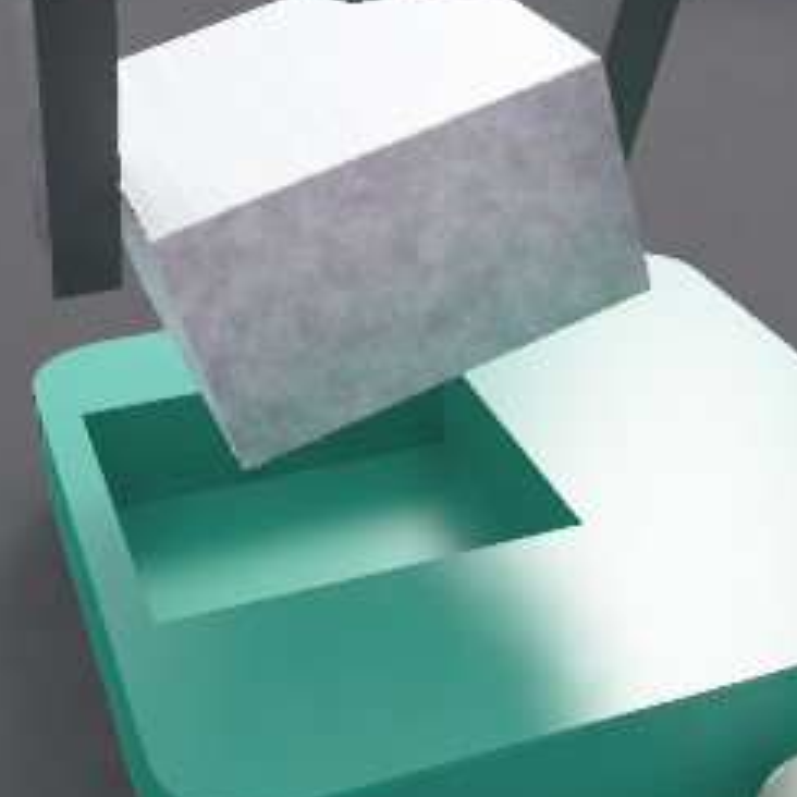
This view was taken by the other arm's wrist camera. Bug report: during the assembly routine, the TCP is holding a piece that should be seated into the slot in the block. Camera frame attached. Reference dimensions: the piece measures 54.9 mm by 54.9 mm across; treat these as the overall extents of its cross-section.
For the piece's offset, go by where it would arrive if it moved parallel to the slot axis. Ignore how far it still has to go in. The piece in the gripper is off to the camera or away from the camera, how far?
Away from the camera, 3 mm.

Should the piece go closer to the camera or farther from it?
Closer

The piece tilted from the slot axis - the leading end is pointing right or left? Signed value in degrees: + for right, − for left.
13

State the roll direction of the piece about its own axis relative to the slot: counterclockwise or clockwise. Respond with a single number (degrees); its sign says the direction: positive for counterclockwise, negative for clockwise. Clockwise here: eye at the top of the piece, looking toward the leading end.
1

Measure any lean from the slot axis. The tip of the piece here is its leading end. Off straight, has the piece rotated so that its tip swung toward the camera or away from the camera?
Away from the camera

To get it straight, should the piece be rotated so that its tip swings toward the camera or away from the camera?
Toward the camera

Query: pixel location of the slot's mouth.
(318, 466)

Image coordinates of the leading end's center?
(379, 287)

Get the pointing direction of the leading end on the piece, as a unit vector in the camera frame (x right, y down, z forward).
[0.21, 0.80, 0.56]

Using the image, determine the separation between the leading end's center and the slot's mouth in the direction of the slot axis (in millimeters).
26 mm

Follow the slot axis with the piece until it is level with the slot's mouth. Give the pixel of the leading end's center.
(388, 451)

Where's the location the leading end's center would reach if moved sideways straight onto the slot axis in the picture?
(305, 299)

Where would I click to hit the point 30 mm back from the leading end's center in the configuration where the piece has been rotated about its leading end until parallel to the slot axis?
(368, 70)

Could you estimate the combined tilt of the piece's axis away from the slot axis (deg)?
14 deg
